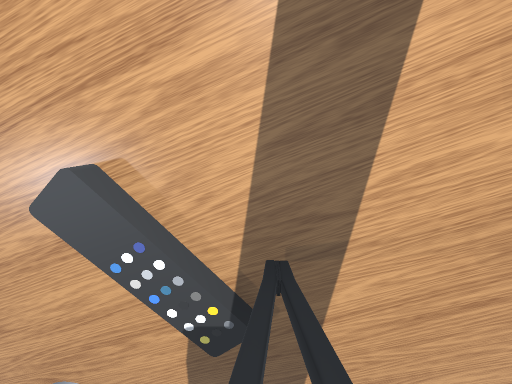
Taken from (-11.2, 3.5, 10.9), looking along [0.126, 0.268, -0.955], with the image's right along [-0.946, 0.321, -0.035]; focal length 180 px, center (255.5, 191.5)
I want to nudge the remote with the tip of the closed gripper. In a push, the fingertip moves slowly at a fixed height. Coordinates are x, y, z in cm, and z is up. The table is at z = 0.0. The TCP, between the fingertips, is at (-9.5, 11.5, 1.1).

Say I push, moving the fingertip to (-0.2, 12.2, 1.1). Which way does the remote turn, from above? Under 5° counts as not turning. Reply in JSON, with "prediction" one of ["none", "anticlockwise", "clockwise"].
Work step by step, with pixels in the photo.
The push goes from (276, 267) to (155, 307).
In the photo, it goes mostly left.
The center of mass is at (159, 269). Projected to the push's height, it's at (156, 272).
The push's line passes below the center of mass.
Pushing left, below the center of mass, turns it clockwise.
Answer: {"prediction": "clockwise"}

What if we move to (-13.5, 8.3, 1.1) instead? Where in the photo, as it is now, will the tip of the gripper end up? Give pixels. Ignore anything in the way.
(326, 206)
